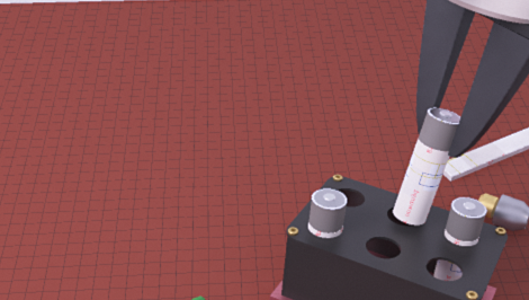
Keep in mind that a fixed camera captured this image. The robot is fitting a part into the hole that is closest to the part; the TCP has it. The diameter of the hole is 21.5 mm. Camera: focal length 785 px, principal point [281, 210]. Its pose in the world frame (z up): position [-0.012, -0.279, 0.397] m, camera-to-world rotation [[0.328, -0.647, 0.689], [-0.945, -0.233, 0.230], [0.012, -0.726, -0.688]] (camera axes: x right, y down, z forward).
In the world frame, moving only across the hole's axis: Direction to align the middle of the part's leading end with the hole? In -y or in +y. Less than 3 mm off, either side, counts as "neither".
+y
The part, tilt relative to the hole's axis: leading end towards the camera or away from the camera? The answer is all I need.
towards
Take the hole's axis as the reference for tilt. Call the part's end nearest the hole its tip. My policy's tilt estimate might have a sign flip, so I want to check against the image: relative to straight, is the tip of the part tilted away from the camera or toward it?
The tip is tilted toward the camera.
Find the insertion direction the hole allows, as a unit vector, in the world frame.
[-0.15, 0.02, -0.99]
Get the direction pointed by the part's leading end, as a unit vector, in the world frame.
[-0.29, 0.13, -0.95]
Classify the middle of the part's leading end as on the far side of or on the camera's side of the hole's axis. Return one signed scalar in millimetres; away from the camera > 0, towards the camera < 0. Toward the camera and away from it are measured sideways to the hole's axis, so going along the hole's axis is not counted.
-4
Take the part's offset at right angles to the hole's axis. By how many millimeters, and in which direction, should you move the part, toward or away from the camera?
4 mm away from the camera
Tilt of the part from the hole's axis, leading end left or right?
left
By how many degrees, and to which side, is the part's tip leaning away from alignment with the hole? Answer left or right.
7 degrees, left
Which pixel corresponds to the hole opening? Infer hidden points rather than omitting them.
[403, 215]
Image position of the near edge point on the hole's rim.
[401, 225]
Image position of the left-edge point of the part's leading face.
[393, 211]
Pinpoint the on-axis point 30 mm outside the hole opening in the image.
[412, 176]
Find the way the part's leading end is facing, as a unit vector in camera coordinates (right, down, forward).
[-0.22, 0.85, 0.48]
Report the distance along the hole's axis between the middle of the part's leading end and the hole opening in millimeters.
4 mm
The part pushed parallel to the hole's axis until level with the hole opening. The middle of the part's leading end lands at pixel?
[408, 220]
